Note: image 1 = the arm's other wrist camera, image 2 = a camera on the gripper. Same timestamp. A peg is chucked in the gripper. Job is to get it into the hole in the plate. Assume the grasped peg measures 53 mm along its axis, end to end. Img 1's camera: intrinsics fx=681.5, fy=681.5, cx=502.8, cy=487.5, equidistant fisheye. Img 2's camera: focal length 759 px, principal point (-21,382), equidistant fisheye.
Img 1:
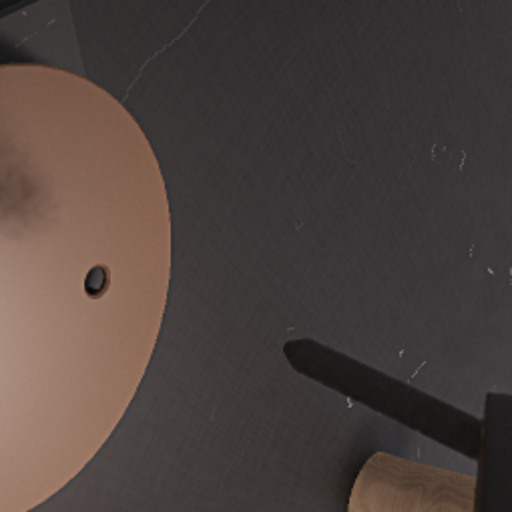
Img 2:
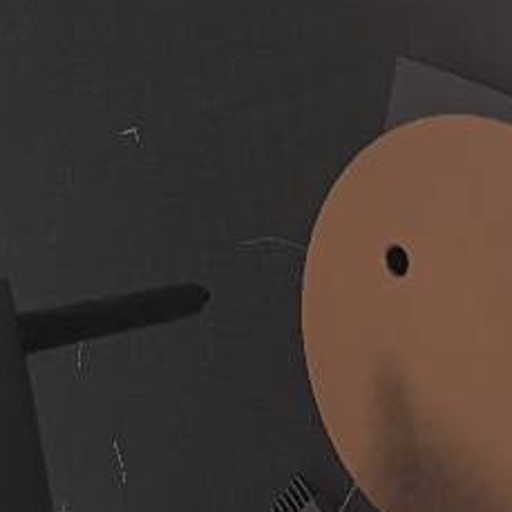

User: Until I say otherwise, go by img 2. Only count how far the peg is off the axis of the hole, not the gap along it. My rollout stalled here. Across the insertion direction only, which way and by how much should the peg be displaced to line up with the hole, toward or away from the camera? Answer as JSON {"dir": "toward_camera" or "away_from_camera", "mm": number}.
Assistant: {"dir": "away_from_camera", "mm": 1}
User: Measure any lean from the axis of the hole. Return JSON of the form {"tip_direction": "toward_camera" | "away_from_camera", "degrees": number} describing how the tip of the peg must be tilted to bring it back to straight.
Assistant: {"tip_direction": "toward_camera", "degrees": 6.3}
